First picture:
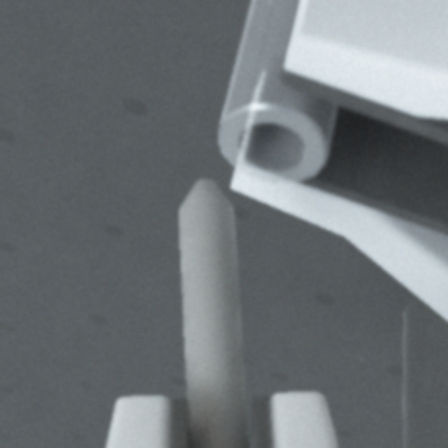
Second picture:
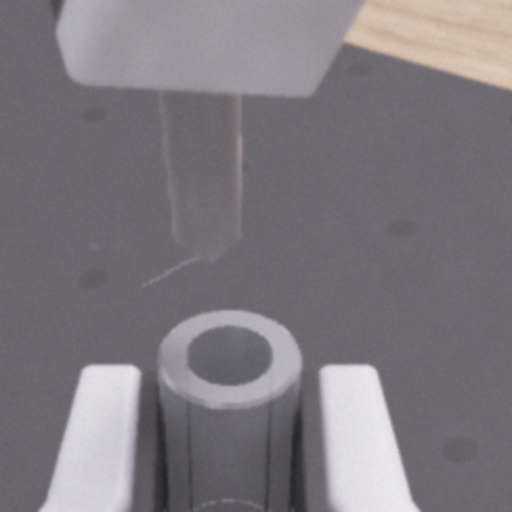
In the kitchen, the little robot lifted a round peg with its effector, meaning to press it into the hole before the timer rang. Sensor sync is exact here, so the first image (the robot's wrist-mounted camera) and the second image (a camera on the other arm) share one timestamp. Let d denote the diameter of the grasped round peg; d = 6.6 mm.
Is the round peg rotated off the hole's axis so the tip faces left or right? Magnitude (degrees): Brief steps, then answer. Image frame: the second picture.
Tip at [208, 252]
20 mm back along its center line: [200, 107]
If it were straight, that would be at [206, 67]
The difference has a component of 5.9 px left
At about 11.99 px/mm, that's 5.9 / 11.99 = 0.5 mm
Its rear end leans asin(0.5 / 20) = 1° that way, so its tip points right
=> Right, 1 degree
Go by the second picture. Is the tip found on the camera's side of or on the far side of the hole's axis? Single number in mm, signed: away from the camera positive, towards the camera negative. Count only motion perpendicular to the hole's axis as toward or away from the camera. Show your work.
The second picture: tip at [208, 252], hole at [229, 355]
The first picture: tip at [205, 184], hole at [272, 147]
Let g be the gap along the axis, d the offset away from the second picture's camera, and s the offset to the right in the second picture
s ≈ -1.9 mm
In the second picture it looks 9.8 mm out along the axis: 0.73 g + 0.69 d + 0.01 s = 9.8
In the first picture it looks -6.9 mm across the axis (right is positive): -0.99 d + 0.14 s = -6.9
Solving: g = 7.1 mm, d = 6.7 mm
=> +6.7
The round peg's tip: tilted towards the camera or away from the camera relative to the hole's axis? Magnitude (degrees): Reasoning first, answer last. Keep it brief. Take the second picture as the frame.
If it were straight, the round peg would be seen about 51° from end-on
It's seen about 36° from end-on
Its rear end leans 51 - 36 = 15° towards the camera, so its tip points away from the camera
=> Away, 15 degrees
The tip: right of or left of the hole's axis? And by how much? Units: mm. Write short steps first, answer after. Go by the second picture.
Tip at [208, 252], hole at [229, 355]
Gap along the axis ≈ 7.2 mm
Pushed straight in, it lands at [209, 309]
Its miss has a component of 19.4 px left
Scale that way ≈ 10.27 px/mm
Offset = 19.4 / 10.27 = 1.9 mm
=> Left, 1.9 mm
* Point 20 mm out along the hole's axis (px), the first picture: [242, 278]
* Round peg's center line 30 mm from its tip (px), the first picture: [217, 410]
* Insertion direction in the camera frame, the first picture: [0.18, -0.87, 0.46]
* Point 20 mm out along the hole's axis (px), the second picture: [229, 184]
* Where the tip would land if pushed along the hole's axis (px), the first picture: [216, 139]
